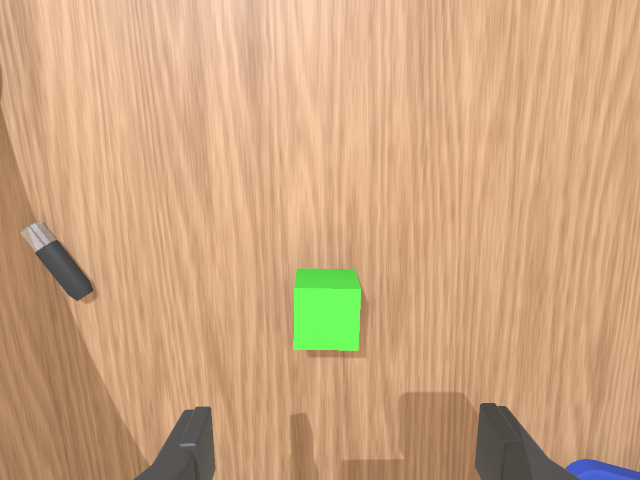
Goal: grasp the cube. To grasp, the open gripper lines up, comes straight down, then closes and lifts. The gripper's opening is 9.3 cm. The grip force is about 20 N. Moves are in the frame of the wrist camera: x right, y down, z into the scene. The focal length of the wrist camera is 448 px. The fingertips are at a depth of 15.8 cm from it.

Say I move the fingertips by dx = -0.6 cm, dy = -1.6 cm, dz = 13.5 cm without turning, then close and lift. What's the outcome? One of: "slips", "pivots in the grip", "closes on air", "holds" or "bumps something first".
holds

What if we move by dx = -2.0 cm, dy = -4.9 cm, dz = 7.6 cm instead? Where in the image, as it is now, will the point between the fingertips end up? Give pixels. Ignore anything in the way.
[298, 279]

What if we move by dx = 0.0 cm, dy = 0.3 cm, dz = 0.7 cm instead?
[344, 437]

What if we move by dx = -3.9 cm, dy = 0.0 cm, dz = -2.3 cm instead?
[222, 469]

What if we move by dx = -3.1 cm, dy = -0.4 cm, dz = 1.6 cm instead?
[262, 408]

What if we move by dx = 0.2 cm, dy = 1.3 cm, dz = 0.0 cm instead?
[350, 473]

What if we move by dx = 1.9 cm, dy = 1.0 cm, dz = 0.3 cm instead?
[397, 459]

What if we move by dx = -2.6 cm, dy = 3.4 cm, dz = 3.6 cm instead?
[281, 478]

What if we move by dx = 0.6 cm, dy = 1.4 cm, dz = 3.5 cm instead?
[355, 434]
